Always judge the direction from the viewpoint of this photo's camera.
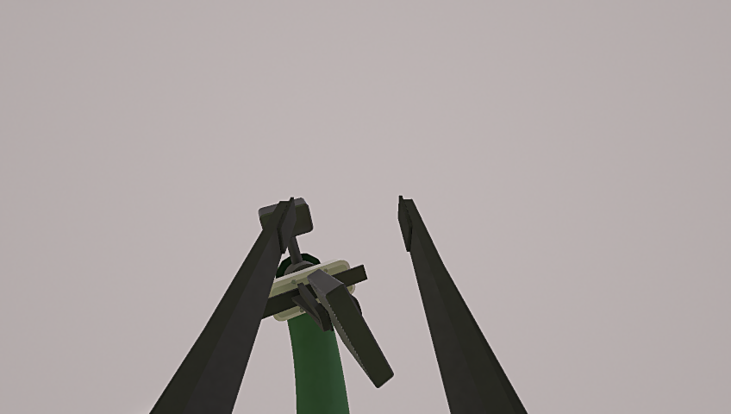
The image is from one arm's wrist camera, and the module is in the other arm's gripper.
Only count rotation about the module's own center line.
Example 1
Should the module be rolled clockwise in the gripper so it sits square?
yes
